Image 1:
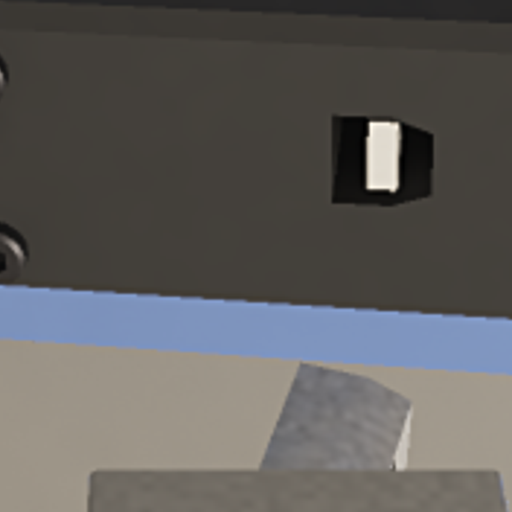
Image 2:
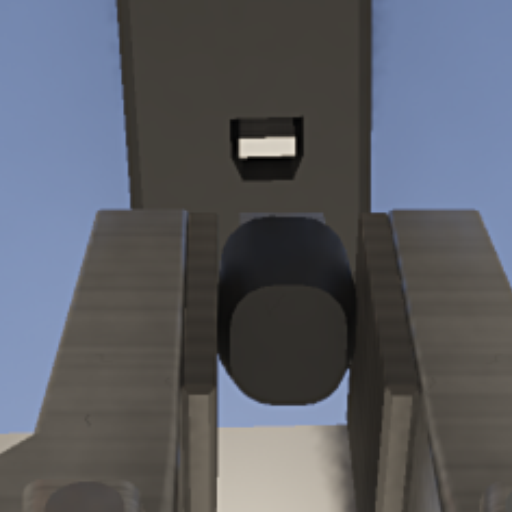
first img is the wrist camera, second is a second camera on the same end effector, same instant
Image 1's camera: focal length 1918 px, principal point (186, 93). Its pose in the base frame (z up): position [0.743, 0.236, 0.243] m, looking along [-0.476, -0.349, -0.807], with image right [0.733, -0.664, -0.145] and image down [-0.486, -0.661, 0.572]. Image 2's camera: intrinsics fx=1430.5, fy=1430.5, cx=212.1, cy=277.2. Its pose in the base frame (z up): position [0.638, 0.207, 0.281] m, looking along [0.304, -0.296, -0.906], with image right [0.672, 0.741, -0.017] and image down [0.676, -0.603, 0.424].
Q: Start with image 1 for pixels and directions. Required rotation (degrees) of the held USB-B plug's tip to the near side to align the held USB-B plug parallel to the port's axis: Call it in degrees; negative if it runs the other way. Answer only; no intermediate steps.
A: -1
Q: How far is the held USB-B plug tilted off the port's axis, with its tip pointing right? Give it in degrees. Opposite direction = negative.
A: 10
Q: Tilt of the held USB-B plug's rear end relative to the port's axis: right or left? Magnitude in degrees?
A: 10° left
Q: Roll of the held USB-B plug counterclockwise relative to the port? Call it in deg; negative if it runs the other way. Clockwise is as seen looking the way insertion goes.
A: -2
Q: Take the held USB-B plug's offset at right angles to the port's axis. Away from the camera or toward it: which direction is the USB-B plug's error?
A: Toward the camera.
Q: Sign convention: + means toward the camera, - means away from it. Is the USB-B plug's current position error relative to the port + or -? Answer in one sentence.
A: The error is +.
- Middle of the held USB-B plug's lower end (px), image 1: (354, 417)
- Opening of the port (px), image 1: (382, 162)
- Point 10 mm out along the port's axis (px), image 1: (373, 245)
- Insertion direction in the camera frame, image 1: [0.15, -0.57, 0.81]
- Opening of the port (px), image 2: (267, 149)
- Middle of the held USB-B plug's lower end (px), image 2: (280, 248)
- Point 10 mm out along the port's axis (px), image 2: (268, 180)
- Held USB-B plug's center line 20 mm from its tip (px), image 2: (285, 307)
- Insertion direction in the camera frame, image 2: [0.02, -0.42, 0.91]
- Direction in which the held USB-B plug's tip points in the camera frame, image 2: [0.03, -0.27, 0.96]
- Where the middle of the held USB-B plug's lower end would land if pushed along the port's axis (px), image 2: (274, 149)
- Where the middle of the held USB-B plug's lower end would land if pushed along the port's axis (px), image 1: (382, 153)
